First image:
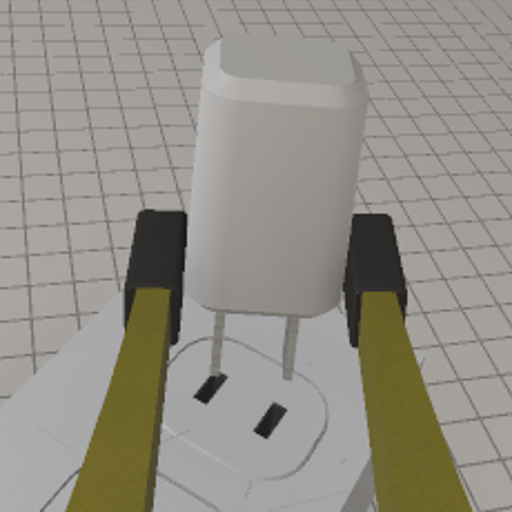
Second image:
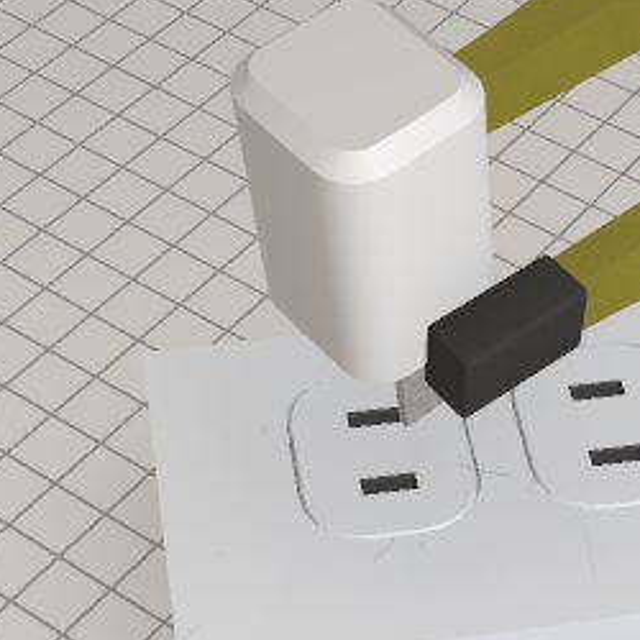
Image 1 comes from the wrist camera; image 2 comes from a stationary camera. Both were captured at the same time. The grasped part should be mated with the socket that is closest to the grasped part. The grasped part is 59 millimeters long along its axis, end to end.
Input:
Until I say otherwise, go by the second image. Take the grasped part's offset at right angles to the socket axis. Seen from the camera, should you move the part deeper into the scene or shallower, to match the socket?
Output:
Shallower

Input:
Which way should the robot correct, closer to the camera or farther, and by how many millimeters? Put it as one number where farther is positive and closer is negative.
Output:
-1.8 mm

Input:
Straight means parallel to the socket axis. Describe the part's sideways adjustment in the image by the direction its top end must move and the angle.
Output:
Right, 4°

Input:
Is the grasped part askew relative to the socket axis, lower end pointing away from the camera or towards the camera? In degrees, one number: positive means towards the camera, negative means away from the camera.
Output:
-6

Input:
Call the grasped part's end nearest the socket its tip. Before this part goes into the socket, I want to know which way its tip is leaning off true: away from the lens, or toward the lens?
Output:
Away from the lens

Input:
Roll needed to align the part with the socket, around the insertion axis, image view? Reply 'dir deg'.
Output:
cw 29

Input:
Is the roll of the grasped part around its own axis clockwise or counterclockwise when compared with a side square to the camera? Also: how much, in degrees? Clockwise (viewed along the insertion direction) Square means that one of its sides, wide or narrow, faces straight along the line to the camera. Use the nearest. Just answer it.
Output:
Counterclockwise, 33°
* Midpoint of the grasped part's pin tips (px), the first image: (250, 367)
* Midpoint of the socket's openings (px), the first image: (240, 403)
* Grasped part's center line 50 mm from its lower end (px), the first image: (280, 109)
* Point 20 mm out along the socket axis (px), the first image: (255, 318)
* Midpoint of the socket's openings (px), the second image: (381, 450)
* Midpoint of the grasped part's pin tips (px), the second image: (392, 386)
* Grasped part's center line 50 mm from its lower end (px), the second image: (360, 128)
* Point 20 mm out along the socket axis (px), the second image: (381, 349)
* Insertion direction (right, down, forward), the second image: [-0.01, 0.68, 0.73]
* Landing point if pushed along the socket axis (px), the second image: (392, 440)
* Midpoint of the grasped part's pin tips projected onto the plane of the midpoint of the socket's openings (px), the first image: (242, 414)

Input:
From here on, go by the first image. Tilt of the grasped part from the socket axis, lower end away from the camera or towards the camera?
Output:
Towards

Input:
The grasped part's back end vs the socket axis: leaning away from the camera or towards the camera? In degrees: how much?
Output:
Away, 7°
